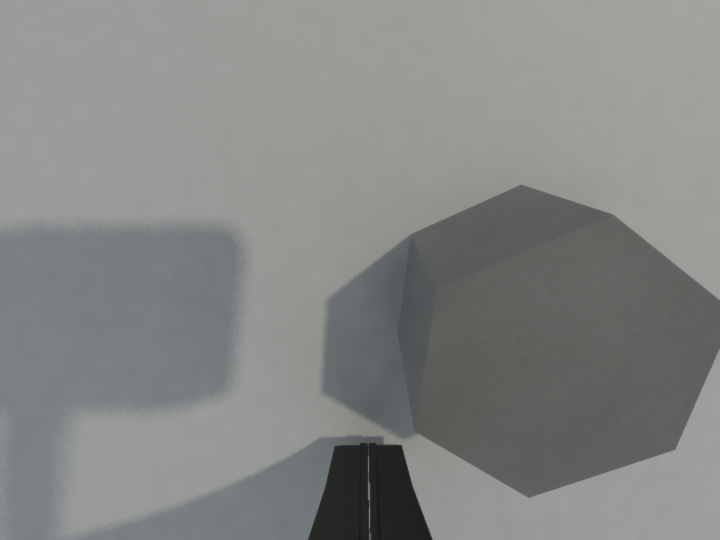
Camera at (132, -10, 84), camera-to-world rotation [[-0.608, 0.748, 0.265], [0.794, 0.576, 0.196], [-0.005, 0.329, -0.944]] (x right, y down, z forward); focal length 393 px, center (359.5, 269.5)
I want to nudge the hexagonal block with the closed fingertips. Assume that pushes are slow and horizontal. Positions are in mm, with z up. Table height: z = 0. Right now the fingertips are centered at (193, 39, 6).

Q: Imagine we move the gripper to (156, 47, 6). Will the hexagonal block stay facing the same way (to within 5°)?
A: No.

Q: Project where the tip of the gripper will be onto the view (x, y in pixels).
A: (493, 374)

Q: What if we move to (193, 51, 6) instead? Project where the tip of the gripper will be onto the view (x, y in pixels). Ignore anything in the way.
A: (403, 479)
